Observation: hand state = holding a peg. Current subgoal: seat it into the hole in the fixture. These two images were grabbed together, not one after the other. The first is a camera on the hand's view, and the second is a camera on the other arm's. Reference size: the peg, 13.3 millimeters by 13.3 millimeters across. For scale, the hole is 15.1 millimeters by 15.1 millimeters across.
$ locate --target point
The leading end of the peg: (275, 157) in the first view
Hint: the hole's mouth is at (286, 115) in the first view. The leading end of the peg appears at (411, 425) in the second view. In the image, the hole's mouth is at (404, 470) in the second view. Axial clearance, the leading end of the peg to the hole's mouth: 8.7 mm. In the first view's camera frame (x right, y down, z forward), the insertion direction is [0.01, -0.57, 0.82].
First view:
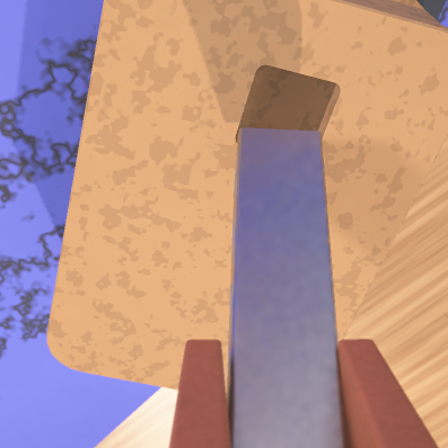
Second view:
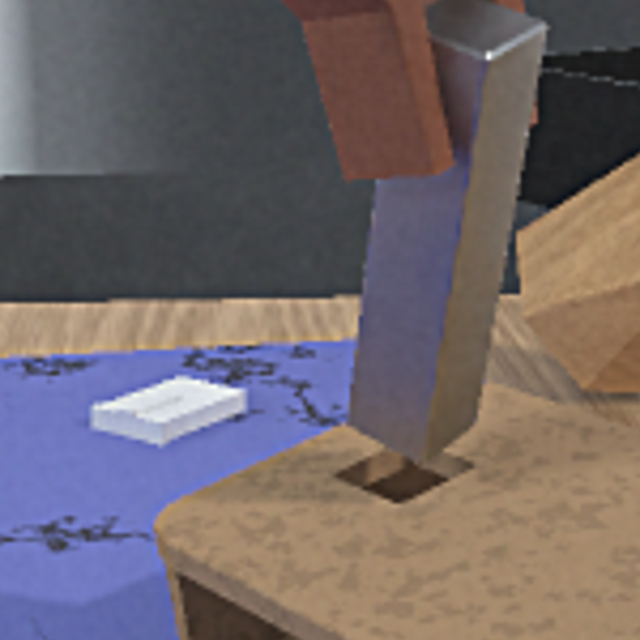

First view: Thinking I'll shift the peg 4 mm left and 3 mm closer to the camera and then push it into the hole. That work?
No. That move goes the wrong way. Tilt the peg's tail end 8.6° right and 16.4° closer to the camera, pivoting on its leading end. Turn it 13.2° clockwise, as seen from its tail end. Shift the peg 4 mm right and 3 mm closer to the camera. Then slide it straight in.

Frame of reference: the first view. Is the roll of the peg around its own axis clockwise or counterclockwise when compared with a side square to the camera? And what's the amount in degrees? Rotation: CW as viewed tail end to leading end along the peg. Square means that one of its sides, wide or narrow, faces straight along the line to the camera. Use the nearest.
7.0° clockwise
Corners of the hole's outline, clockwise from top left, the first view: (258, 62), (343, 84), (312, 163), (232, 144)
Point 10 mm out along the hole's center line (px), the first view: (293, 138)
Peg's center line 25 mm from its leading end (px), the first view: (277, 277)
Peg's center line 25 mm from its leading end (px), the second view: (434, 273)
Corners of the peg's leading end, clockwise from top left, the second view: (349, 426), (400, 388), (472, 425), (421, 465)
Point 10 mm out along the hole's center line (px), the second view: (396, 406)
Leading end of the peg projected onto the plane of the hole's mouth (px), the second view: (418, 482)
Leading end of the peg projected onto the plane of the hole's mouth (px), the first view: (271, 136)
